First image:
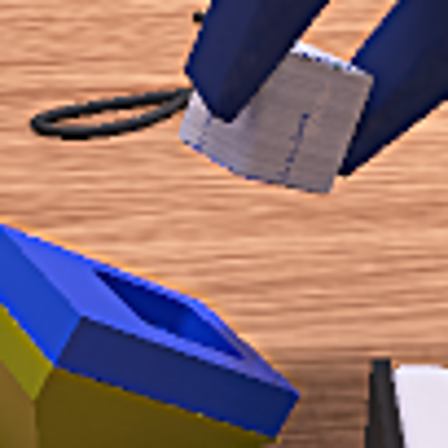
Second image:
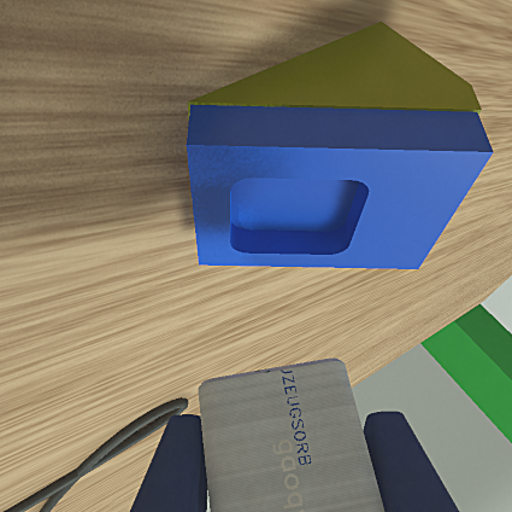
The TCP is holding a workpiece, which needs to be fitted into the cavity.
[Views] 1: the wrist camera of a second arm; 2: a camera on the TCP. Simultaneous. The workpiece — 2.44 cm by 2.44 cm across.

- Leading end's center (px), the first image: (252, 167)
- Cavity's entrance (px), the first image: (168, 313)
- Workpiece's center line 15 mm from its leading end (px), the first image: (279, 94)
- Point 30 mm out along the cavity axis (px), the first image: (244, 178)
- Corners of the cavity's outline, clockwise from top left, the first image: (86, 264), (188, 303), (251, 363), (145, 324)
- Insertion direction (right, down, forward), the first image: [-0.48, 0.85, 0.20]
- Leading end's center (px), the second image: (270, 385)
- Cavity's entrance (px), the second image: (294, 220)
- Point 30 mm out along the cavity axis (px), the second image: (303, 363)
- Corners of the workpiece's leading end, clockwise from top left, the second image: (200, 380), (340, 356), (324, 389), (212, 409)
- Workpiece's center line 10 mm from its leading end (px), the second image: (281, 445)
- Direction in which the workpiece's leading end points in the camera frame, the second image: [-0.16, -0.83, 0.54]
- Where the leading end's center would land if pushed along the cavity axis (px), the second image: (266, 237)
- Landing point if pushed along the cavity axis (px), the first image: (174, 306)
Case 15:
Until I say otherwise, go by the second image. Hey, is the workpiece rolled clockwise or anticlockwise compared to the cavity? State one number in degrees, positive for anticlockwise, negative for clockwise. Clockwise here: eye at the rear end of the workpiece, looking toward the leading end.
3
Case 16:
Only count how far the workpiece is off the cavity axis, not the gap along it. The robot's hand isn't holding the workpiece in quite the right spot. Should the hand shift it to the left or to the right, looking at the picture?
It should shift it to the right.
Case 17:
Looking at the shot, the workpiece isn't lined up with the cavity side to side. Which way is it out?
Left
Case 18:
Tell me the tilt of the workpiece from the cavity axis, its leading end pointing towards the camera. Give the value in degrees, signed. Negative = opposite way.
4
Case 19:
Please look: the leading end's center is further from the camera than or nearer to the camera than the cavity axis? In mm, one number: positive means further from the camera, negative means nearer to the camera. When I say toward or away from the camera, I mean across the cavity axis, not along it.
6.0
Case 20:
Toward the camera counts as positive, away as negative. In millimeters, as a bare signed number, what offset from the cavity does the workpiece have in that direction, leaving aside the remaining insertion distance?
-6.0
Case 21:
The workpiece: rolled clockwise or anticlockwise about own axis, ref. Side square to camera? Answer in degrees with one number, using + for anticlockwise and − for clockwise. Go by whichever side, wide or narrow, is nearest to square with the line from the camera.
-4
